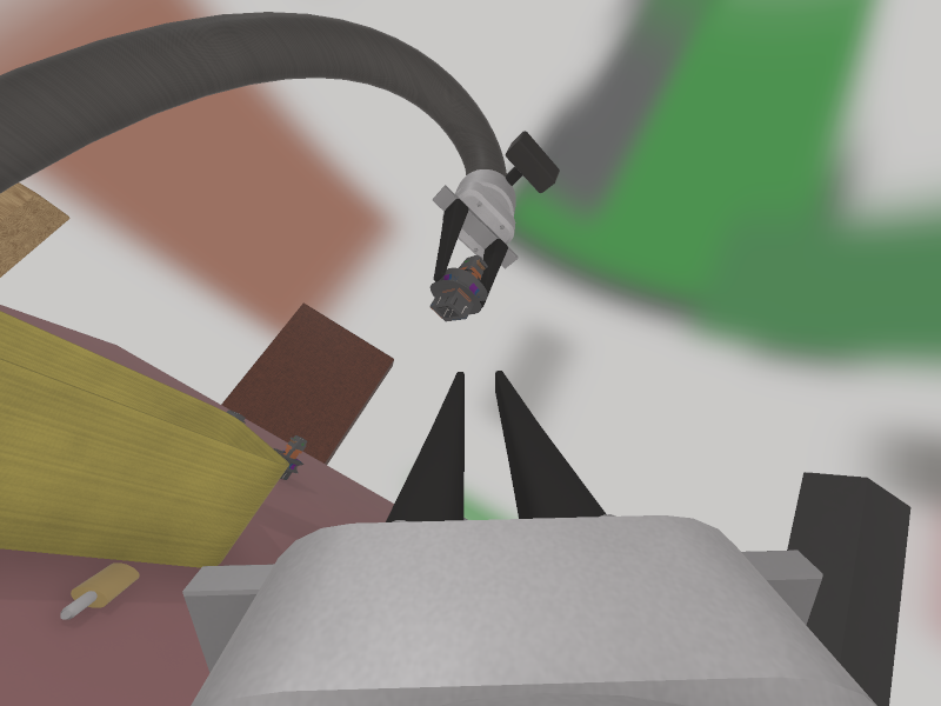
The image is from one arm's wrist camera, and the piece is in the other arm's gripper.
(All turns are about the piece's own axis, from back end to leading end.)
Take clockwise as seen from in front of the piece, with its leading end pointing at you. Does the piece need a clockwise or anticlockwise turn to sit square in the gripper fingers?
Anticlockwise
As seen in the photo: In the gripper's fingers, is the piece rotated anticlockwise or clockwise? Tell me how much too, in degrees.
Clockwise, 10°
